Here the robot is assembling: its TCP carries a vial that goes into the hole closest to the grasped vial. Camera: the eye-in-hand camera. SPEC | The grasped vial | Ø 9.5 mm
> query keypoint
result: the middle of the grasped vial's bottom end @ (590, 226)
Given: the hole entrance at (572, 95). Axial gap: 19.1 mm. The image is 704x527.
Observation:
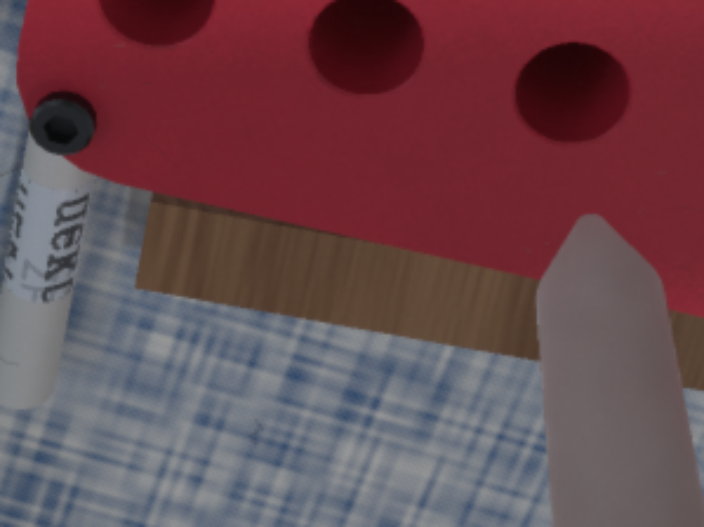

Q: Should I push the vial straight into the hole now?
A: Yes. It's lined up and straight, so guide it straight in.
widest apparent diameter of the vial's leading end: 30 px
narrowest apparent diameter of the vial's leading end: 25 px
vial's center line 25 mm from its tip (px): (623, 476)
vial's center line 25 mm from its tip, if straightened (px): (623, 474)
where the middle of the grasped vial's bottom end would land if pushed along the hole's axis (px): (572, 92)
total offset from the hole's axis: 0 mm
